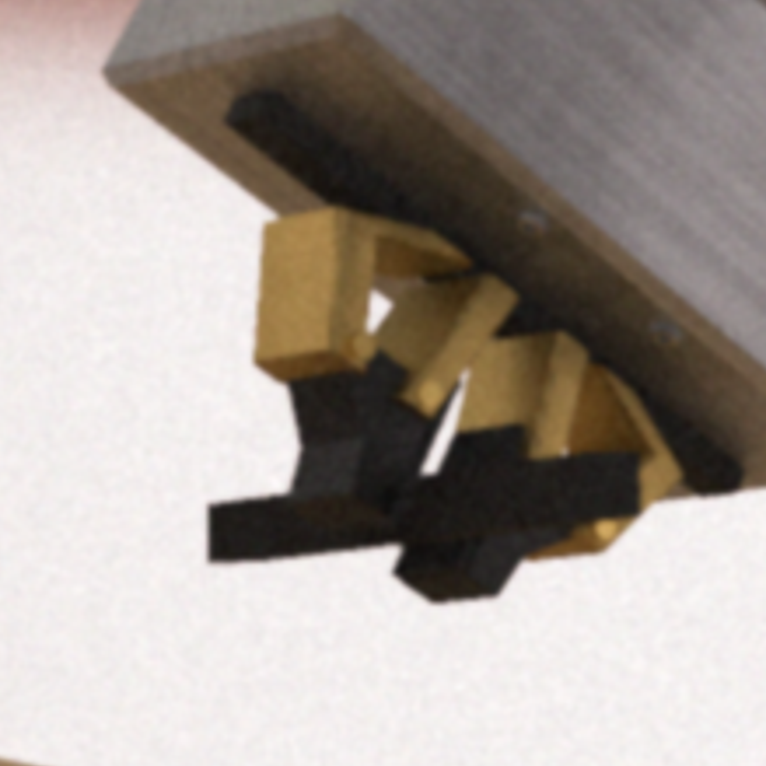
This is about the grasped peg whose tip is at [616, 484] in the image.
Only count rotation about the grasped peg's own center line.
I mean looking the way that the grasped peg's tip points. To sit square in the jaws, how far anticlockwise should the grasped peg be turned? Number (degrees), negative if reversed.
30
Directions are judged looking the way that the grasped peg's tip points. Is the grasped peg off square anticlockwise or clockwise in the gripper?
clockwise
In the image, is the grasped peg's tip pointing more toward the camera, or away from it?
toward
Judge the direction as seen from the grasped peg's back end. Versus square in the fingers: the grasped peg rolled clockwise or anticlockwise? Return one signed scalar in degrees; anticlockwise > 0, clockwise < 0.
-30
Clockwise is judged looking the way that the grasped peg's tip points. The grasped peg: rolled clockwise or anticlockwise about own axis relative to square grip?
clockwise
